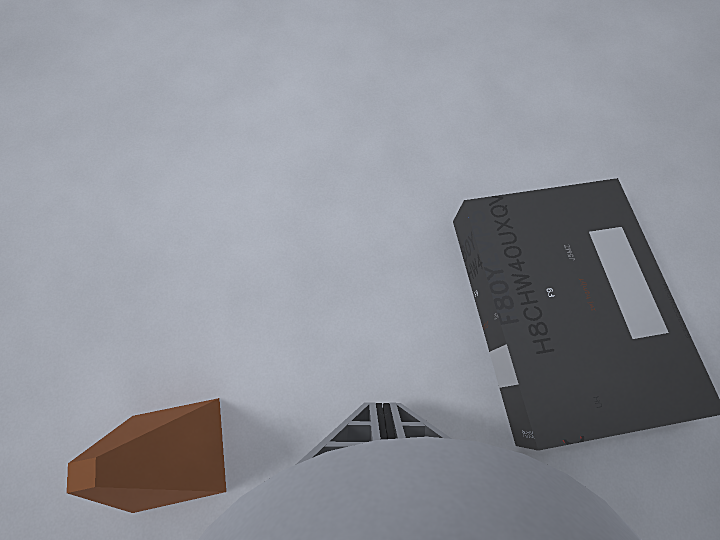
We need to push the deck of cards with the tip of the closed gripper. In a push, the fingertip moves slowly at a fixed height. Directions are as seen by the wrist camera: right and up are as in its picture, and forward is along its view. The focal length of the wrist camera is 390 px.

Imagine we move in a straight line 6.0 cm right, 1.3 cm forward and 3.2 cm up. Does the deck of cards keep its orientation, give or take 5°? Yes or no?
Yes

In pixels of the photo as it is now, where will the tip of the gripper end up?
(542, 319)

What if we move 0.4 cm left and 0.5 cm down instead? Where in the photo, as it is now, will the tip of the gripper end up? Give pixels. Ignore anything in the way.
(370, 433)

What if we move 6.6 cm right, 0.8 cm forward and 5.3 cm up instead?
(562, 262)
